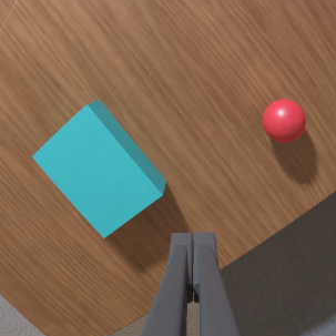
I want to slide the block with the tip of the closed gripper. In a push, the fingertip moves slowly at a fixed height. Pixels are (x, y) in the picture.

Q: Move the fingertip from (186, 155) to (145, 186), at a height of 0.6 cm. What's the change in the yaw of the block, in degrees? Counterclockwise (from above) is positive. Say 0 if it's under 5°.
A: -21

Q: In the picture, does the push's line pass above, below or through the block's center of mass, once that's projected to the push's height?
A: Below it

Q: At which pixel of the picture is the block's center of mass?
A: (100, 168)

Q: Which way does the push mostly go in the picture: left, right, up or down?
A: left
